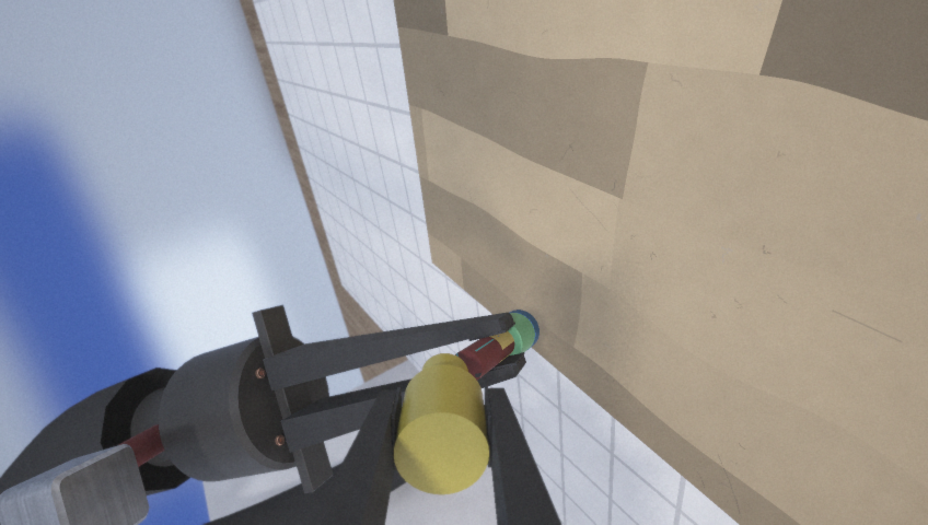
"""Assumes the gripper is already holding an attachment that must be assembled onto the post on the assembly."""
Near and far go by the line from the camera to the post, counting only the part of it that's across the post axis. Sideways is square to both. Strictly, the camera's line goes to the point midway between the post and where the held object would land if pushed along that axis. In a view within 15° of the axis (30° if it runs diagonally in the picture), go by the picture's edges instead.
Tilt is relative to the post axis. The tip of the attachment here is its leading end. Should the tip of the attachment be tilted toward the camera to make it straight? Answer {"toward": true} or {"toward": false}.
{"toward": true}

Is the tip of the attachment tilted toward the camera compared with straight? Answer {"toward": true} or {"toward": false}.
{"toward": false}

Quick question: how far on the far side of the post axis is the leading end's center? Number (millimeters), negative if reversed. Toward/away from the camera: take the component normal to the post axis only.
3

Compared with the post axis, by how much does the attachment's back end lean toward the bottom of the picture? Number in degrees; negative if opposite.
23

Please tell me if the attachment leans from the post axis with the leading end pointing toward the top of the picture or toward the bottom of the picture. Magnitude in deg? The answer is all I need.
up, 23 degrees
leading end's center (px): [444, 374]
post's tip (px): [466, 366]
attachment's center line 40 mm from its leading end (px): [442, 442]
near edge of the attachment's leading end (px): [461, 359]
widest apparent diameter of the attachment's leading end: 47 px
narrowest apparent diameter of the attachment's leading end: 42 px
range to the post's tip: 18.7 cm
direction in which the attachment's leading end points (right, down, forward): [-0.02, -0.26, 0.97]
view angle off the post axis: 32 degrees
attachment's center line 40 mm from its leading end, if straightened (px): [378, 418]
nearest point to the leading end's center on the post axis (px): [453, 376]
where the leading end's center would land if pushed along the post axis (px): [458, 365]
